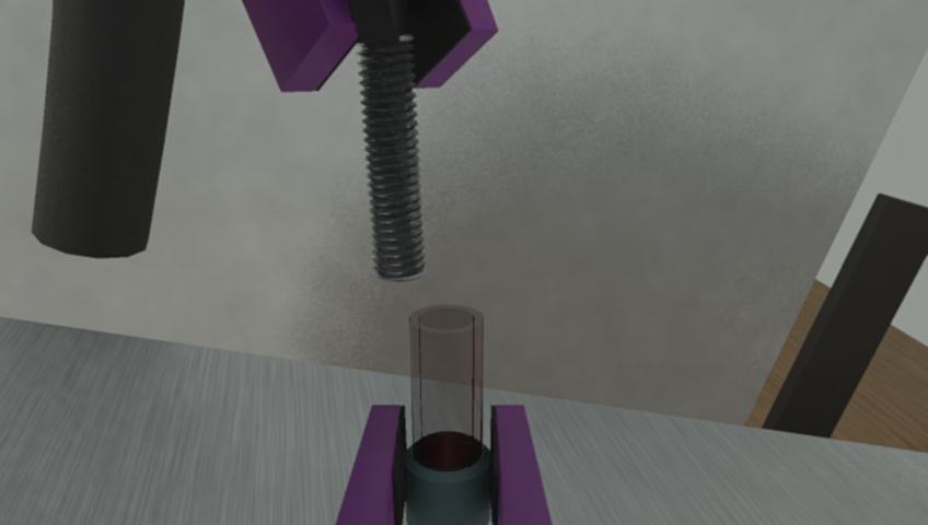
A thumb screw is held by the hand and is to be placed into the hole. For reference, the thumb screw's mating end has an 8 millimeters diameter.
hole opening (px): (446,318)
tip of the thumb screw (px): (400,273)
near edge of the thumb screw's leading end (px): (399,282)
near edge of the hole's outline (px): (447,329)
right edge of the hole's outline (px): (474,317)
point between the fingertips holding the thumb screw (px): (393,60)
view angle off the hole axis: 67.2 deg
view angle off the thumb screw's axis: 69.2 deg
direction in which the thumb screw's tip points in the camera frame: [0.03, 0.94, 0.34]
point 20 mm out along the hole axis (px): (445,198)
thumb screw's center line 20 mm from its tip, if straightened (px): (396,138)
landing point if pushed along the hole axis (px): (402,335)

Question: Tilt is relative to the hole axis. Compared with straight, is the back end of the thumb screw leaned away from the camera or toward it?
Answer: Toward the camera

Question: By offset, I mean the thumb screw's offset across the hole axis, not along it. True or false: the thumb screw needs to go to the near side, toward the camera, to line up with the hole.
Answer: False

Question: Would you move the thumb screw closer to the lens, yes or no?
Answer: No

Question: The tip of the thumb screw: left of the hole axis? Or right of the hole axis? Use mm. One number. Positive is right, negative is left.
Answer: -7.0

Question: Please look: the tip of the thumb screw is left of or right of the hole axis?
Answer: left
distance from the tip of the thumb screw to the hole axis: 9.5 mm
